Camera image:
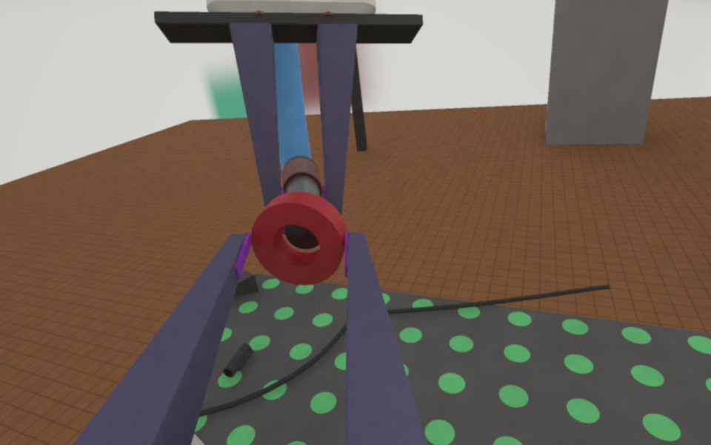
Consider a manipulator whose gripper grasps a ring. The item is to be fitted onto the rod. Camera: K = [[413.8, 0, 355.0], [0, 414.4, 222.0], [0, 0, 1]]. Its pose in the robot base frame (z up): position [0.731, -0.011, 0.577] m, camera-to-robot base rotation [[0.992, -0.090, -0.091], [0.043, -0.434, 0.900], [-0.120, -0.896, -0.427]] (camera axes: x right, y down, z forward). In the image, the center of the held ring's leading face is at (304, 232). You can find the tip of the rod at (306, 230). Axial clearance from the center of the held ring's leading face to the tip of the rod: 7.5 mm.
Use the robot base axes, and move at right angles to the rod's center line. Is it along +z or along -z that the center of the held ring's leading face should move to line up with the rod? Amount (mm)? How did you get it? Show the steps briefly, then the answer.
Move right ≈ 1.1 mm, along [0.98, 0.19, -0.09]
Move to the far side ≈ 2.1 mm, along [-0.08, -0.04, -1.00]
z: 1.1 × -0.09 + 2.1 × -1.0 = -2.2 mm
So: -z, 2.2 mm
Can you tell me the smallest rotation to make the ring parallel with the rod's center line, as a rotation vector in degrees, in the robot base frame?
[-2, 0, 19]
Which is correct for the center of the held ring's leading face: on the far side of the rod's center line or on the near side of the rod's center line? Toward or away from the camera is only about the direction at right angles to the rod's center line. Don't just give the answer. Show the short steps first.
Leading end at (304, 232), rod at (306, 230)
Gap along the axis ≈ 7.5 mm
Pushed straight on, it lands at (303, 226)
Its miss has a component of 3.9 px to the near side
Scale that way ≈ 1.89 px/mm
Offset = 3.9 / 1.89 = 2.1 mm
So: Near side
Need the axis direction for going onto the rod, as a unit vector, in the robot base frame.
[-0.19, 0.98, -0.03]
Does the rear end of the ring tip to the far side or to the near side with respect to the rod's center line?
Far side
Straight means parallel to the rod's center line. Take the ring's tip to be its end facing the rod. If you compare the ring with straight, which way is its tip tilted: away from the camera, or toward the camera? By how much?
Toward the camera, 4 degrees
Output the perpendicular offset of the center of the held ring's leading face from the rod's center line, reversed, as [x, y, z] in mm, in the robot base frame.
[0.9, 0.1, -2.2]
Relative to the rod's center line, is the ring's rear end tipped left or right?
Left
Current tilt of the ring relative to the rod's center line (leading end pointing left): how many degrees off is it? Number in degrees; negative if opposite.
-18
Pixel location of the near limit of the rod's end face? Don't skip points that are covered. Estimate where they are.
(304, 210)
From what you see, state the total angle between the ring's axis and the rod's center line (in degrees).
19°
